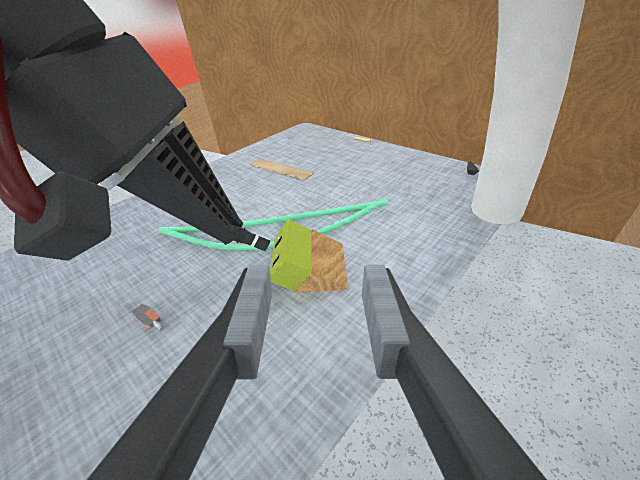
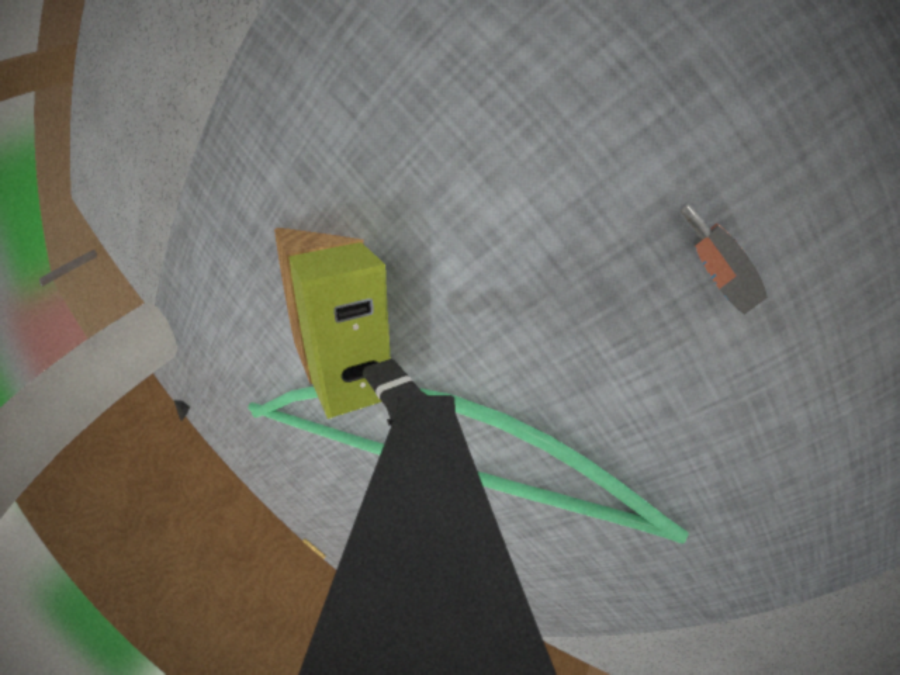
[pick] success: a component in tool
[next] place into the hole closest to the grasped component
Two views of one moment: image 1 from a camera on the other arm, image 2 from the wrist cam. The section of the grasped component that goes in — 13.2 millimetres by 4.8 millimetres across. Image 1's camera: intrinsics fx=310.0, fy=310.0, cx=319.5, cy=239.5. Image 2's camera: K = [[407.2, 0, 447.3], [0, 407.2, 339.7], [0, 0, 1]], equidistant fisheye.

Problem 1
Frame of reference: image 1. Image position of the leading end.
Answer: (267, 245)

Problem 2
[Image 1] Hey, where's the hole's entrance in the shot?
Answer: (278, 242)

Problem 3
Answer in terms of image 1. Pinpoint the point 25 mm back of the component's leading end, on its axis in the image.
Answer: (242, 236)

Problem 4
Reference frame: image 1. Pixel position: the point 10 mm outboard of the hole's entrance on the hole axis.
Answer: (268, 238)

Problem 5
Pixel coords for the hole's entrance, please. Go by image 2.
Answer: (360, 371)

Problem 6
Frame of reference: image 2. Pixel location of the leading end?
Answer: (379, 367)

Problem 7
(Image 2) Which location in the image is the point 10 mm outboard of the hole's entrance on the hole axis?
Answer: (370, 386)

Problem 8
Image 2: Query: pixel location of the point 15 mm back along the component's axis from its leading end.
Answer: (398, 391)

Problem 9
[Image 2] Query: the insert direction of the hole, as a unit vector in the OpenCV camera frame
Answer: [-0.49, -0.49, 0.72]

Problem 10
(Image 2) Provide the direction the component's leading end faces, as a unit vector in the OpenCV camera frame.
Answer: [-0.53, -0.48, 0.70]

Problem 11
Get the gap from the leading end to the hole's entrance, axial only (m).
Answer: 0.0081 m

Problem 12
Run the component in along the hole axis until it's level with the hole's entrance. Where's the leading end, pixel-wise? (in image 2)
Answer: (371, 355)

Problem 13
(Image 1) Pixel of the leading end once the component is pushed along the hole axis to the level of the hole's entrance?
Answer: (275, 249)

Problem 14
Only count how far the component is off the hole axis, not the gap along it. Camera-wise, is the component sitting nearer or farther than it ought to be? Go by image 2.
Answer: nearer

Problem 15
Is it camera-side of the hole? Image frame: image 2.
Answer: Yes.

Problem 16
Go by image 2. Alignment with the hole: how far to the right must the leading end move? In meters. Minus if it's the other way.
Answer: -0.0064
